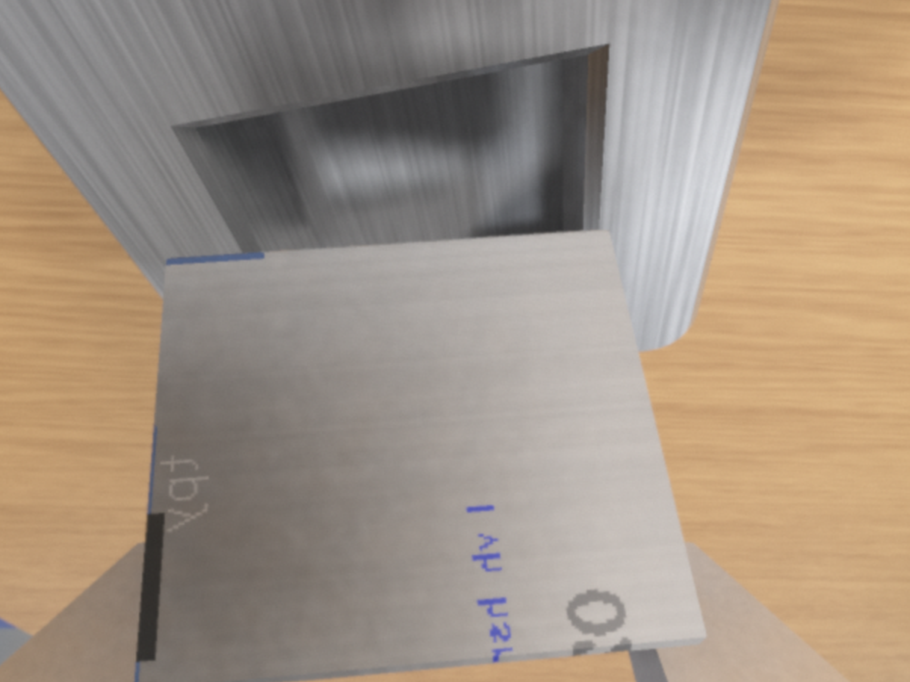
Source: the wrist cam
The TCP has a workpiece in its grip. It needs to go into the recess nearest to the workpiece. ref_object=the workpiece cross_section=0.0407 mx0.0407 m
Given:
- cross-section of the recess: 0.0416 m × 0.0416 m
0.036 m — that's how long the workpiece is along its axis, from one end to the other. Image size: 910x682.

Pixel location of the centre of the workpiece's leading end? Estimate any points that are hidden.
(395, 340)
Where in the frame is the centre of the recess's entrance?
(419, 250)
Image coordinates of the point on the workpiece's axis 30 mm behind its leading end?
(415, 598)
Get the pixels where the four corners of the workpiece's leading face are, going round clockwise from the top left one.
(173, 257), (601, 229), (528, 389), (265, 409)
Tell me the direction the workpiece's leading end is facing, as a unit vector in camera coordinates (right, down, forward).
[-0.08, -0.92, 0.38]
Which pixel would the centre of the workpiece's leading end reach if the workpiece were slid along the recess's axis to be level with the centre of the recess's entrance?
(396, 267)
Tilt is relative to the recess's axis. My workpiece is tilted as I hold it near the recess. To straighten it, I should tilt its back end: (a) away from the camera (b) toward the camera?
b
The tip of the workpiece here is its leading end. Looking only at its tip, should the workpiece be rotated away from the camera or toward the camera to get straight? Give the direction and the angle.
Away from the camera, 12°
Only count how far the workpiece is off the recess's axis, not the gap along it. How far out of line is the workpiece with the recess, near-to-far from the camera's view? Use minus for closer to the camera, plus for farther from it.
+3.1 mm
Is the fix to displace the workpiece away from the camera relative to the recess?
No
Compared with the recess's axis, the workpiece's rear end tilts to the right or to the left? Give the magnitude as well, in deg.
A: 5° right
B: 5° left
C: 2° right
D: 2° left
A
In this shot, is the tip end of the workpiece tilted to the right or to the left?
It's tilted to the left.
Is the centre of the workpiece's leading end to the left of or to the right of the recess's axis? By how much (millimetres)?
Left, 3.0 mm
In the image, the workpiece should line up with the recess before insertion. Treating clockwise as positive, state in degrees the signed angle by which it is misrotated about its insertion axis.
+11°
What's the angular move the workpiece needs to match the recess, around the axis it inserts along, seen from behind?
11 degrees counterclockwise
